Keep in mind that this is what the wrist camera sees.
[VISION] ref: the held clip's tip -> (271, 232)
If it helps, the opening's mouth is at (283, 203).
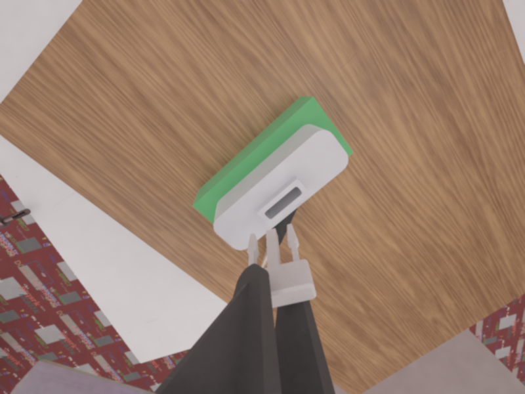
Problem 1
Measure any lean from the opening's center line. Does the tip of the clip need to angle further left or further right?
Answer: Further left
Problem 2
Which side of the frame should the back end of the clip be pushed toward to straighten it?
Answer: Right
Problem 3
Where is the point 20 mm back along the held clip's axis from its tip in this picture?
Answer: (273, 259)
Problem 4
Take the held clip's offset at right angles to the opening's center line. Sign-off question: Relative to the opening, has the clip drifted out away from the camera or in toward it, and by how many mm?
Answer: Out away from the camera, 1.7 mm
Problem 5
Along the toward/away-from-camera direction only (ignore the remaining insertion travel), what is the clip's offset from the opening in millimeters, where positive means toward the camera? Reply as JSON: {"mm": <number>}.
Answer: {"mm": -1.7}
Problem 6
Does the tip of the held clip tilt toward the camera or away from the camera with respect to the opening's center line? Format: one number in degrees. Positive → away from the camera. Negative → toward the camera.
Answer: -3
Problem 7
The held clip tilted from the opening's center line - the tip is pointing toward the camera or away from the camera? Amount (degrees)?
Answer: 3 deg toward
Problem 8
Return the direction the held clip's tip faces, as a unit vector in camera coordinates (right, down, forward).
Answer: [-0.02, -0.45, 0.89]
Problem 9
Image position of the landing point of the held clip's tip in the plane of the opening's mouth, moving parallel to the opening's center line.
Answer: (266, 211)
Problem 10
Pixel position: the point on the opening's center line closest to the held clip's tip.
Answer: (291, 222)
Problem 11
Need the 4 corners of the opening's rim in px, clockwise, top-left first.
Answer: (263, 213), (296, 185), (303, 193), (270, 220)
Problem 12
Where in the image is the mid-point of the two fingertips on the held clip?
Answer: (273, 281)
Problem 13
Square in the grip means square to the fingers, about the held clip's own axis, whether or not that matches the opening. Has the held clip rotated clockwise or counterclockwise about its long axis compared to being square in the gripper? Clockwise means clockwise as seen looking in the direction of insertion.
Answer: Clockwise
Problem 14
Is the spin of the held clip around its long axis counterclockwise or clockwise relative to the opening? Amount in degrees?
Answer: 25 deg clockwise
